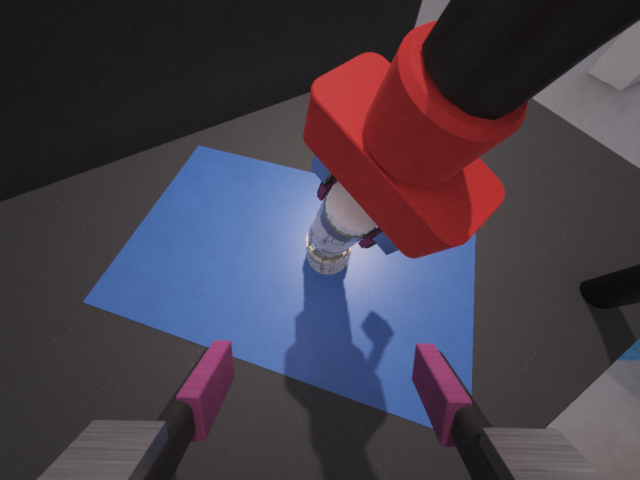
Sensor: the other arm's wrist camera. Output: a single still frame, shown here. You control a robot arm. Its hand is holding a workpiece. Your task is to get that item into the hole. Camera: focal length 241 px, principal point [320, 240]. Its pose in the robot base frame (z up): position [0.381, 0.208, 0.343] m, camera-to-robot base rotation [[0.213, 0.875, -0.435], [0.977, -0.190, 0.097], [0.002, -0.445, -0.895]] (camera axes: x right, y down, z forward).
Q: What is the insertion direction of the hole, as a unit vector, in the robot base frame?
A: [0.00, 0.00, -1.00]
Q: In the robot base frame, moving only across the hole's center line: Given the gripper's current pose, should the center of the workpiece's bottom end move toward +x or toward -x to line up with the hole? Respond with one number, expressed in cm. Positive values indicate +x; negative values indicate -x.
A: -0.1
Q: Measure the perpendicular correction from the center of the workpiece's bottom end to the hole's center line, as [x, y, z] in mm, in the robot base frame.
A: [-0.7, 1.1, 0.0]
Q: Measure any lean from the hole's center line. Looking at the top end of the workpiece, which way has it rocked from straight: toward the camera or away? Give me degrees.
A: Toward the camera, 11.2°
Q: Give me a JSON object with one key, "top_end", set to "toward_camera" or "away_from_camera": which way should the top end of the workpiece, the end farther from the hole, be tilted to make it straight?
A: {"top_end": "away_from_camera"}
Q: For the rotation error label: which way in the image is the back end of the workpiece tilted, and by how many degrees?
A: Right, 11.7°
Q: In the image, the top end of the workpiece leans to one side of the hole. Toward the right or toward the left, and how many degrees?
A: Toward the right, 11.7°
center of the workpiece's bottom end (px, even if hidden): [329, 236]
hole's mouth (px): [329, 241]
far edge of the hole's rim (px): [330, 223]
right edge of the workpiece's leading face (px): [347, 238]
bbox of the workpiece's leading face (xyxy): [309, 217, 347, 255]
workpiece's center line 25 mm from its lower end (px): [333, 230]
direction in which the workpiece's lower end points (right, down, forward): [-0.19, 0.24, 0.95]
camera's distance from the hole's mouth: 33.1 cm
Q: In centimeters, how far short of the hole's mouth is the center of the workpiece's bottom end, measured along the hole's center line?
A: Hard to tell from this far: probably 0 to 2.4 cm. A closer look would settle it.
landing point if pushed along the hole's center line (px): [328, 241]
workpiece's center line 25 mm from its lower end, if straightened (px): [329, 226]
